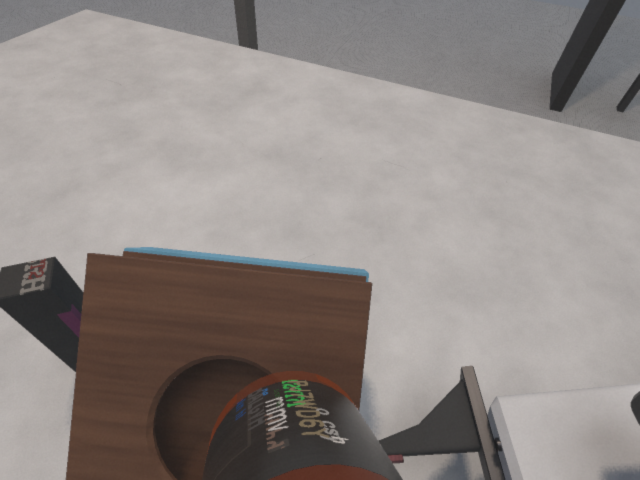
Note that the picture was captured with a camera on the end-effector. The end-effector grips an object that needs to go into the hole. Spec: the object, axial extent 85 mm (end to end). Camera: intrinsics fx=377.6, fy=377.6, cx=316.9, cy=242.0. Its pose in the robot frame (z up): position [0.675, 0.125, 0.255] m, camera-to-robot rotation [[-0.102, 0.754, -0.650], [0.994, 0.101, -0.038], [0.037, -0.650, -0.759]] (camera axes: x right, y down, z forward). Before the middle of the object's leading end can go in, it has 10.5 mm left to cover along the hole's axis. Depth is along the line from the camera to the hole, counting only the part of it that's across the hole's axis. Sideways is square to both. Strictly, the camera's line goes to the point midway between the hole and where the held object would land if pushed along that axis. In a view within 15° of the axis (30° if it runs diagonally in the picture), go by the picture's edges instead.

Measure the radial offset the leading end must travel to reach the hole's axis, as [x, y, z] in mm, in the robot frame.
[3.0, -26.8, -2.7]
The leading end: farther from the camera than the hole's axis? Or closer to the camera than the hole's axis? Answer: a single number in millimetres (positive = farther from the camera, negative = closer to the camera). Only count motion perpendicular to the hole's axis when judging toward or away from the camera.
-11.1
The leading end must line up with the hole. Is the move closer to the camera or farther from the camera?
farther
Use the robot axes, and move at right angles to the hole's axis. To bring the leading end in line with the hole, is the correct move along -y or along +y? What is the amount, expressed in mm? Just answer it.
-y, 26.8 mm
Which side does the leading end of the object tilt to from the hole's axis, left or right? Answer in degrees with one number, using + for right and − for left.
-12
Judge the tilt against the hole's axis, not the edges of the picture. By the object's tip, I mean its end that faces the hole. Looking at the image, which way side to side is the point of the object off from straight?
Left
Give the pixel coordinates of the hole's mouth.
[222, 433]
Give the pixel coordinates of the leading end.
[288, 445]
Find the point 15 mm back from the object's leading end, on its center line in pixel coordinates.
[293, 471]
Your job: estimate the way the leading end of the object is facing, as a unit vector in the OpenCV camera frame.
[-0.18, -0.01, 0.98]
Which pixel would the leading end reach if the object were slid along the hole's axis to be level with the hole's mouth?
[291, 431]
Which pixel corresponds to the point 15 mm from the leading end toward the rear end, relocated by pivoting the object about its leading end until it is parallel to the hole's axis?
[283, 471]
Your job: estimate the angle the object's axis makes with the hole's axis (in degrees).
12°
